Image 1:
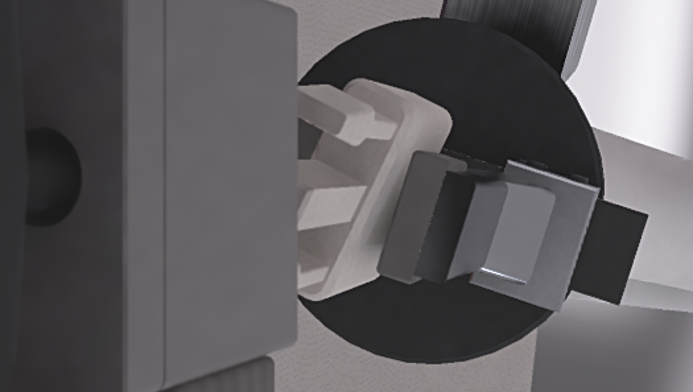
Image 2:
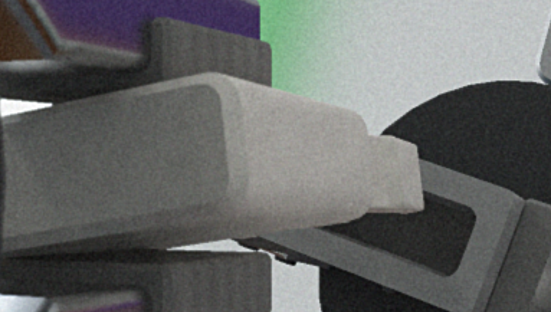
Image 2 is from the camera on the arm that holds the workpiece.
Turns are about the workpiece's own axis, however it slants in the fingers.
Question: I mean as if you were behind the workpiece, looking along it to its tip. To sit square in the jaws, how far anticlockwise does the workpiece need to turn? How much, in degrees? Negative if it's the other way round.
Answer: -9
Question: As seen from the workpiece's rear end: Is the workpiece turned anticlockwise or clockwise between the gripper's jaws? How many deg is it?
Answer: Anticlockwise, 9 degrees
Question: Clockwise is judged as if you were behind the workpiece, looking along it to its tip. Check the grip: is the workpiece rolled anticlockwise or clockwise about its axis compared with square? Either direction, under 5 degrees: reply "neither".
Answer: Anticlockwise
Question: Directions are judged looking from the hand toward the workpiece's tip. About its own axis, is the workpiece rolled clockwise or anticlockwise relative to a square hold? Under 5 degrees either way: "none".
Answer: Anticlockwise
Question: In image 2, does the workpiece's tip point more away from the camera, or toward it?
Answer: Away
